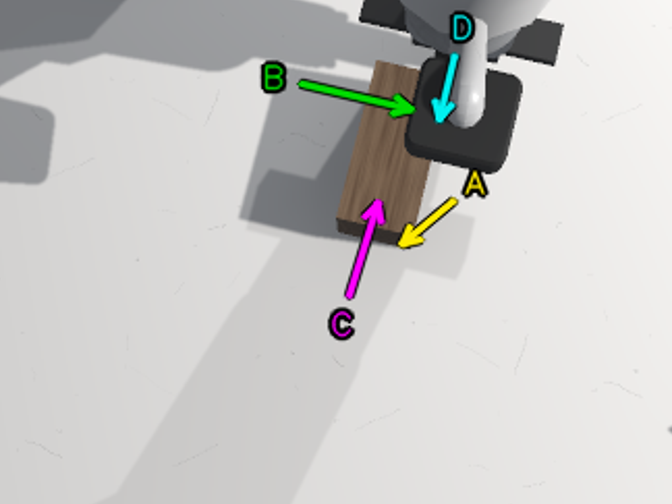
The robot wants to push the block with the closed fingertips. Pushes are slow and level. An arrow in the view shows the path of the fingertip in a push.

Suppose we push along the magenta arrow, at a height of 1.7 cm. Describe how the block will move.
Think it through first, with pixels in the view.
The push goes from (349, 295) to (377, 203).
In the view, it goes mostly up.
The center of mass is at (393, 155).
The push's line passes through the center of mass.
Pushing up, through the center of mass, slides it with almost no turn.
Answer: It slides along with almost no turn.
